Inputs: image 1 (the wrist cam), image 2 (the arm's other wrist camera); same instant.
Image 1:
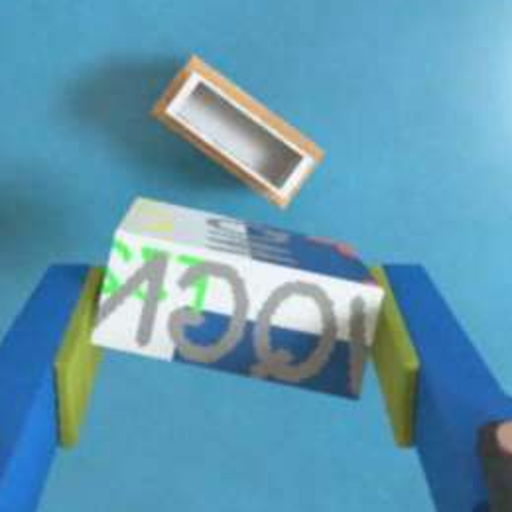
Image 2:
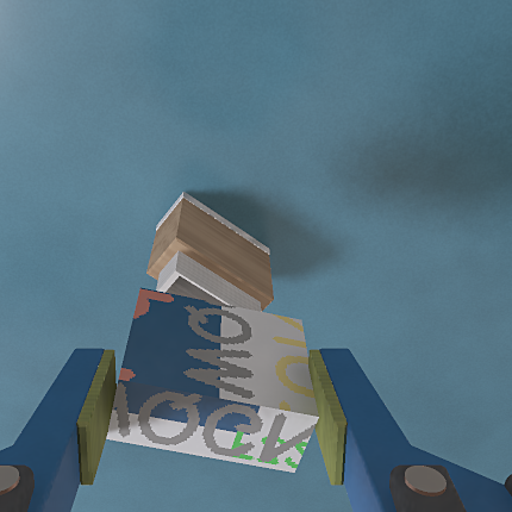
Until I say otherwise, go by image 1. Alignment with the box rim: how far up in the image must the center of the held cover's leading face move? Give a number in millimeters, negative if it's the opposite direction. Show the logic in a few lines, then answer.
Leading end at (233, 264), box rim at (239, 135)
Gap along the axis ≈ 29.9 mm
Pushed straight on, it lands at (229, 228)
Its miss has a component of 92.4 px down in the image
Scale that way ≈ 5.15 px/mm
Offset = 92.4 / 5.15 = 17.9 mm
=> +17.9

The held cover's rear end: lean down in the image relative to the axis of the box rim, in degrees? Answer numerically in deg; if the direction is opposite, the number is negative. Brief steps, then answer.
Leading end at (233, 264)
20 mm back along its center line: (236, 302)
If it were straight, that would be at (237, 301)
The difference has a component of 1.2 px down in the image
At about 7.75 px/mm, that's 1.2 / 7.75 = 0.2 mm
Its rear end leans asin(0.2 / 20) = 1° that way, so its leading end points up in the image
=> +1

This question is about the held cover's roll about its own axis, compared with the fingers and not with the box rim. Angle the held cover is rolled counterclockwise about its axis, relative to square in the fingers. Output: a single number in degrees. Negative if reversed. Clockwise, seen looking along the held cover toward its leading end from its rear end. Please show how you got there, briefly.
Across its leading end, its midline runs from (127, 241) to (337, 287)
Square in the fingers, that would run from (125, 265) to (340, 263)
So it's rolled about 13° clockwise
=> -13

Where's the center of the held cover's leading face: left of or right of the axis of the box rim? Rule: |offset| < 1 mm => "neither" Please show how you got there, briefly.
Leading end at (233, 264), box rim at (239, 135)
Gap along the axis ≈ 29.9 mm
Pushed straight on, it lands at (229, 228)
Its miss has a component of 10.7 px left
Scale that way ≈ 5.14 px/mm
Offset = 10.7 / 5.14 = 2.1 mm
=> Left

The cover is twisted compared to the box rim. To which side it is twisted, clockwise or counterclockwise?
Counterclockwise

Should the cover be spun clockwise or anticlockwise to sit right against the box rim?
clockwise
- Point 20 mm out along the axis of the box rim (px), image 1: (244, 143)
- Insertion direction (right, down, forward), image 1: [-0.03, 0.01, 1.00]
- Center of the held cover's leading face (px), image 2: (214, 329)
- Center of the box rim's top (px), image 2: (209, 309)
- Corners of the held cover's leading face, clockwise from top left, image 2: (140, 286), (301, 319), (282, 369), (129, 339)
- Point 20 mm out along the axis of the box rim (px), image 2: (206, 361)
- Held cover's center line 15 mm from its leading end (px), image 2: (212, 381)
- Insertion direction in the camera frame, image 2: [0.03, -0.47, 0.88]
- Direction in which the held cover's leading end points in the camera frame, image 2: [0.03, -0.46, 0.89]
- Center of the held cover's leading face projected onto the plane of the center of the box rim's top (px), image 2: (217, 253)

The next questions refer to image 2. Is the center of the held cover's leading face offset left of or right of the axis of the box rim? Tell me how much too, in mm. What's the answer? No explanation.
1.4 mm right

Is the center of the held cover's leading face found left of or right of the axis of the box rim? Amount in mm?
1.4 mm right
